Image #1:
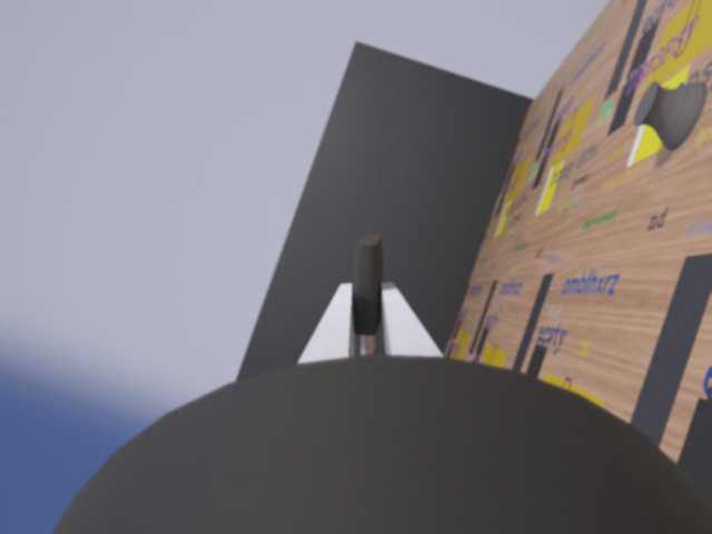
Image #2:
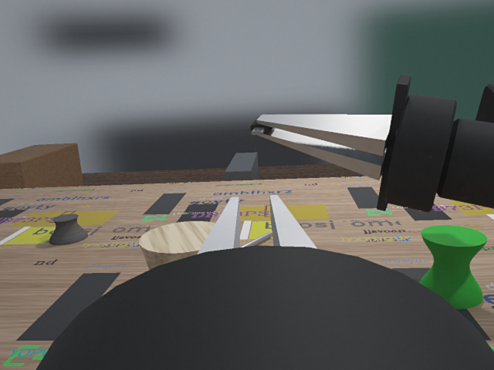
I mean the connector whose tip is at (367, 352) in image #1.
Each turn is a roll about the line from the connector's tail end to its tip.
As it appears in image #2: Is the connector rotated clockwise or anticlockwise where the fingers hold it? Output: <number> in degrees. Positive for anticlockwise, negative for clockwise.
+8
